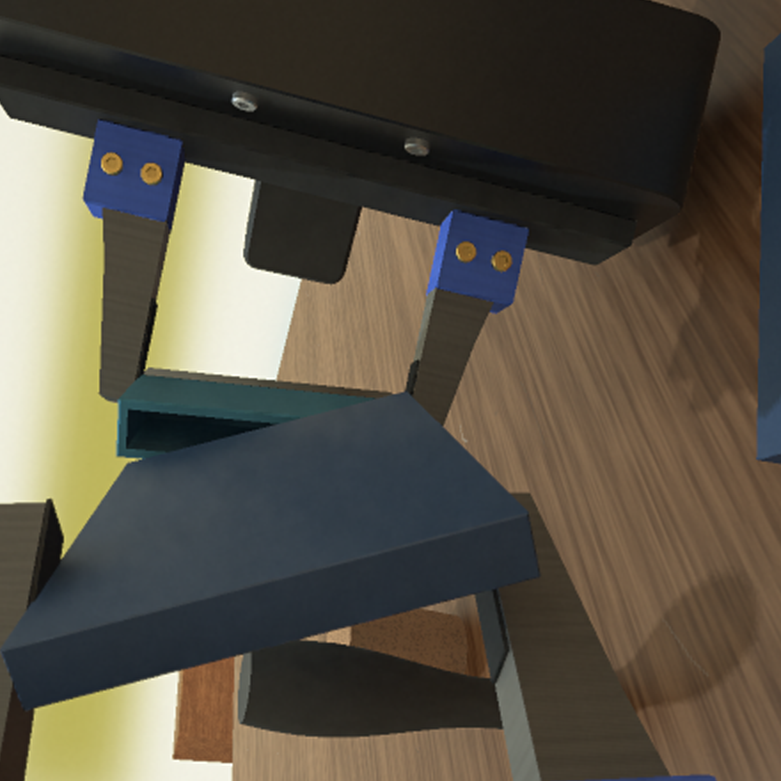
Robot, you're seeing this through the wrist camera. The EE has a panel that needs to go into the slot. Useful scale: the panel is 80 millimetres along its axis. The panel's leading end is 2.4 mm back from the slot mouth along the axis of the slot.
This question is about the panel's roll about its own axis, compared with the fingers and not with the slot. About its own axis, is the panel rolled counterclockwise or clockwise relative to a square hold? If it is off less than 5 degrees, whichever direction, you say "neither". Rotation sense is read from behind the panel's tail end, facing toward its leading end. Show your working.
Across its leading end, its midline runs from (133, 480) to (410, 408)
Square in the fingers, that would run from (126, 446) to (414, 442)
So it's rolled about 14° counterclockwise
Answer: counterclockwise
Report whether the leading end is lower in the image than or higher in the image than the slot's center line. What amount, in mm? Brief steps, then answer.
Leading end at (272, 444), slot at (272, 442)
Gap along the axis ≈ 2.4 mm
Pushed straight in, it lands at (272, 442)
Its miss has a component of 0.6 px up in the image
Scale that way ≈ 5.35 px/mm
Offset = 0.6 / 5.35 = 0.1 mm
Answer: 0.1 mm higher
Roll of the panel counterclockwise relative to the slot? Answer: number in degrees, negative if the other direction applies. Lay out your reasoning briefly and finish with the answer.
Across its leading end, its midline runs from (133, 480) to (410, 408)
Matched to the slot, that would run from (126, 430) to (412, 458)
So it's rolled about 20° counterclockwise
Answer: 20
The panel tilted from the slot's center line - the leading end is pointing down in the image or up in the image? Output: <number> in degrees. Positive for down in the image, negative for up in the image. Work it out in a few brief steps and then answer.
Leading end at (272, 444)
50 mm back along its center line: (273, 523)
If it were straight, that would be at (277, 523)
The difference has a component of 0.6 px up in the image
At about 7.47 px/mm, that's 0.6 / 7.47 = 0.1 mm
Its tail end leans asin(0.1 / 50) = 0° that way
Answer: 0
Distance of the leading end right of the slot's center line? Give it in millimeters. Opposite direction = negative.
0.0
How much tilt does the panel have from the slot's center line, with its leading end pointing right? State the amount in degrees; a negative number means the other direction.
1
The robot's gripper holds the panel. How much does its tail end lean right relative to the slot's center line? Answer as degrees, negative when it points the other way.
-1
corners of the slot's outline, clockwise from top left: (127, 409), (414, 436), (409, 474), (125, 448)
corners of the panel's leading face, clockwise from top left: (127, 462), (406, 390), (414, 426), (138, 498)
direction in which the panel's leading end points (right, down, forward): [-0.08, -0.28, 0.96]
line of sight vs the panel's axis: 12 degrees
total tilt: 1 degree
